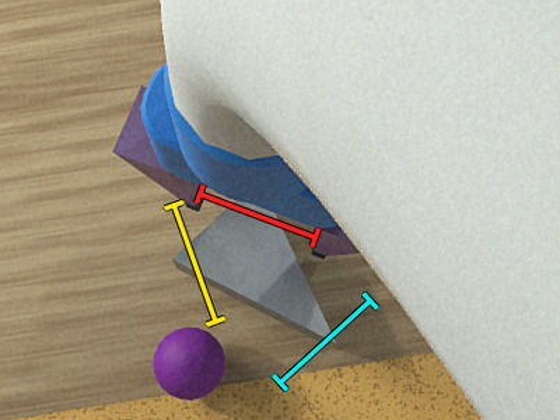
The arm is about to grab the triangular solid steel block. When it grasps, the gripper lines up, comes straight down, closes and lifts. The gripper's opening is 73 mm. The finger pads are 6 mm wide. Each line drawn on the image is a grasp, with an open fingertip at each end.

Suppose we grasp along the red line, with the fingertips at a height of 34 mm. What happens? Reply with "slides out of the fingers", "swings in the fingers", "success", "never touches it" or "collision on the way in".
never touches it
